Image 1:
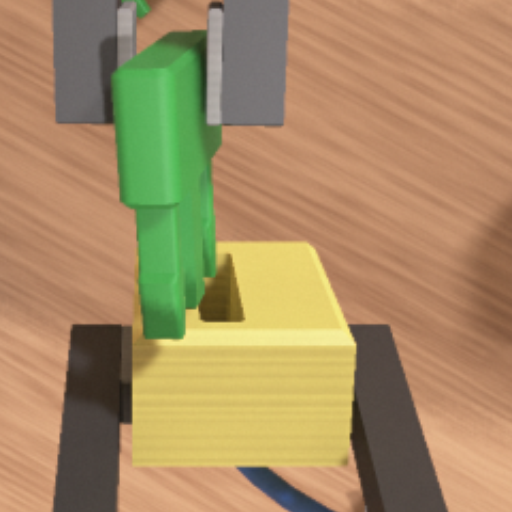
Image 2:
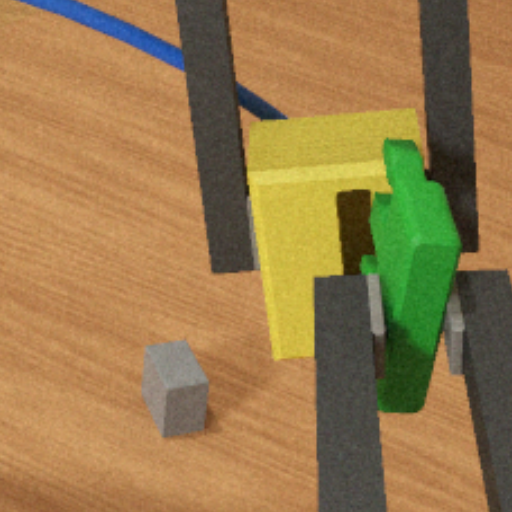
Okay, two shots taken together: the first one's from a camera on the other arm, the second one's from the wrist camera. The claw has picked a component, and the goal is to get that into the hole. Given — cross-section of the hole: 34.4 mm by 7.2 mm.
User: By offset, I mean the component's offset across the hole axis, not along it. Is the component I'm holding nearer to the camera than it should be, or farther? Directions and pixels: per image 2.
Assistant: It's nearer than it should be.
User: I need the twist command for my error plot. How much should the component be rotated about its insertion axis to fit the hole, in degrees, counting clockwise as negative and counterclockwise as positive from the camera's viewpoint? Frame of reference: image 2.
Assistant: 13°
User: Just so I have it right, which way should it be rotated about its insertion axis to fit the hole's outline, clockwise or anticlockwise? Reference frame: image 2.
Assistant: Anticlockwise
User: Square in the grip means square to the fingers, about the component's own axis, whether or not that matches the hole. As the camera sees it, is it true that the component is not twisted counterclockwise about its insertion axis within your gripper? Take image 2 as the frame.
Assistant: Yes
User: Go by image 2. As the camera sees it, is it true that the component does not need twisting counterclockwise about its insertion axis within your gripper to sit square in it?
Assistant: No
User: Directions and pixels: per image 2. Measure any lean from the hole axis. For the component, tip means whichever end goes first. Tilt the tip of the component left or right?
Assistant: Right
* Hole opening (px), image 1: (216, 284)
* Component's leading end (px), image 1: (182, 302)
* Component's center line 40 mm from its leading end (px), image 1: (168, 51)
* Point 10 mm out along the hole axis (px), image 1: (218, 229)
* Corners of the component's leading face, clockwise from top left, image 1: (182, 270), (217, 271), (182, 340), (142, 338)
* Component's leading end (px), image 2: (386, 206)
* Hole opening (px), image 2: (359, 262)
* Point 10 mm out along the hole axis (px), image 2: (361, 290)
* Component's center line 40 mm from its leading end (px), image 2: (416, 330)
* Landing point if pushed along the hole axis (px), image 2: (386, 200)
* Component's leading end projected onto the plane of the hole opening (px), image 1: (182, 314)
